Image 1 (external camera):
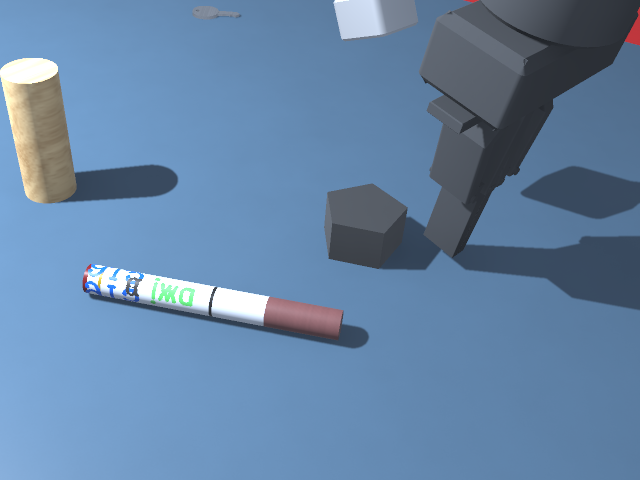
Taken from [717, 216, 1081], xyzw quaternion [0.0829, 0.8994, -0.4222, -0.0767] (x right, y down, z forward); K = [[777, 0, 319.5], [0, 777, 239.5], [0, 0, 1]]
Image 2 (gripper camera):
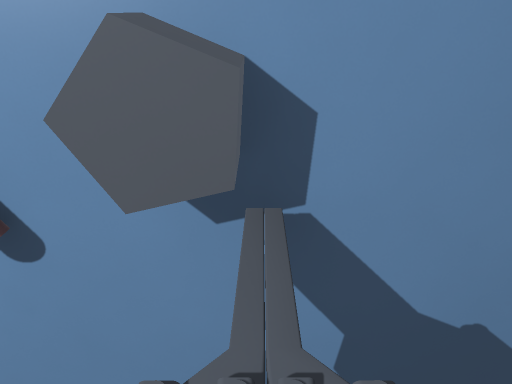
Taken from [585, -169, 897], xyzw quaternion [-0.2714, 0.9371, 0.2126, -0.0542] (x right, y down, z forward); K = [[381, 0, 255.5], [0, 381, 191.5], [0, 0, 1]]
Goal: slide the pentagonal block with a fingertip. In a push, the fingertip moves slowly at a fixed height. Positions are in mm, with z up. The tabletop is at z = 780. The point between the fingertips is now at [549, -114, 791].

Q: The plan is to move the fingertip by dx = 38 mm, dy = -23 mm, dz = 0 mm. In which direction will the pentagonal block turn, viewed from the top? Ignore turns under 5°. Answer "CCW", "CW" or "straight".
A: CCW

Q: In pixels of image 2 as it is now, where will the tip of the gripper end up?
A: [195, 113]

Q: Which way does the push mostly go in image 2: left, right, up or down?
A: up

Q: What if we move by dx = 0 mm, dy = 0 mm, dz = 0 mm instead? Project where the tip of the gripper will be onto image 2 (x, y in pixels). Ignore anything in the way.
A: [264, 235]

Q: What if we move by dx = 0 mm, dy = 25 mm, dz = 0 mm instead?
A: [226, 286]

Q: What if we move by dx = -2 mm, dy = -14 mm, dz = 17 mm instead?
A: [298, 234]

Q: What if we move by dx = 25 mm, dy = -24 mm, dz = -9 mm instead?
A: [238, 126]

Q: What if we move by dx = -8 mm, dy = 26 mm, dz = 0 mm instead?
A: [243, 299]
